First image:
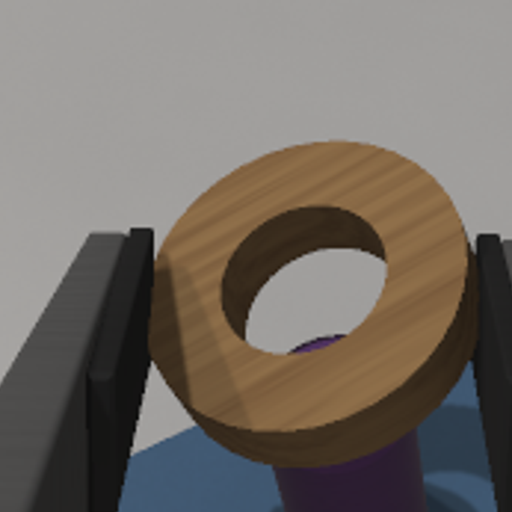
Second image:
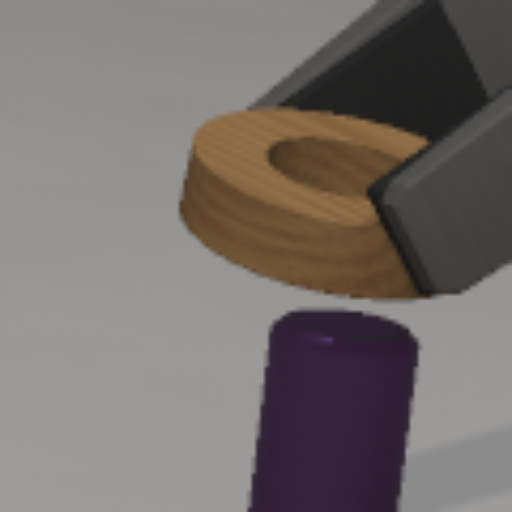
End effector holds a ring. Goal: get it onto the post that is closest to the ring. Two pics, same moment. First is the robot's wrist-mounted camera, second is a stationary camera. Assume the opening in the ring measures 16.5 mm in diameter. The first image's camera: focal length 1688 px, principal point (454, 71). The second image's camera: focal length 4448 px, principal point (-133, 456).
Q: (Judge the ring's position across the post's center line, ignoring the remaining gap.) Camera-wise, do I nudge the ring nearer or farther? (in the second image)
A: farther

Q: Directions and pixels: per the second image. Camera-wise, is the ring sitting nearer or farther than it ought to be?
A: nearer

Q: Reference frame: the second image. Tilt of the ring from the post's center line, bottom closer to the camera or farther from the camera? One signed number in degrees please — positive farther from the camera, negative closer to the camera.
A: 9

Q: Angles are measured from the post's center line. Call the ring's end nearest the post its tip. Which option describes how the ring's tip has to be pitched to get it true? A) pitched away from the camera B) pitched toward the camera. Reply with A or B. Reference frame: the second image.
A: B

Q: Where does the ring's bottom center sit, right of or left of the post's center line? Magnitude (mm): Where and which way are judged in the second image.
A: 3 mm left

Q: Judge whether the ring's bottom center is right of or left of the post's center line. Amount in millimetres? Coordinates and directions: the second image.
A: 3 mm left

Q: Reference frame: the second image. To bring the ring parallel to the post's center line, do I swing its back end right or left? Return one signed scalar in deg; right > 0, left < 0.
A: -5

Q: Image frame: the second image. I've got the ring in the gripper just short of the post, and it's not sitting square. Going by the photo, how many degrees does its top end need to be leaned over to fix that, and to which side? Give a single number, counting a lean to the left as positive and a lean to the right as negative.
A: 5°

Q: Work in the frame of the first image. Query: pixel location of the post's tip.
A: (334, 396)

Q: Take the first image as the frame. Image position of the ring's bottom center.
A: (325, 319)

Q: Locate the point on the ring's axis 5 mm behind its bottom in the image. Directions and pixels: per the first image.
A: (311, 293)

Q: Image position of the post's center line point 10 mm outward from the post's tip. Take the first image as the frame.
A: (324, 346)

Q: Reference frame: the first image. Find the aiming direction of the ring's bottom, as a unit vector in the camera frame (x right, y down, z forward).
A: [0.22, 0.61, 0.76]

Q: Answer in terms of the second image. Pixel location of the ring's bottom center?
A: (328, 237)

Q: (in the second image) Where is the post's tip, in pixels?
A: (346, 324)

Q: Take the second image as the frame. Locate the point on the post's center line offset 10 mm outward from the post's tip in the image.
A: (357, 232)

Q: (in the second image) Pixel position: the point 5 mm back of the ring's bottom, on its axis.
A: (338, 193)

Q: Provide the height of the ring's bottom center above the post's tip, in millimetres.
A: 9

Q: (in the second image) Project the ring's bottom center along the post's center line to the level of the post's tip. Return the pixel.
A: (317, 325)

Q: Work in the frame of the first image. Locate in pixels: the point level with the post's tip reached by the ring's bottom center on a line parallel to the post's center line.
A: (335, 366)
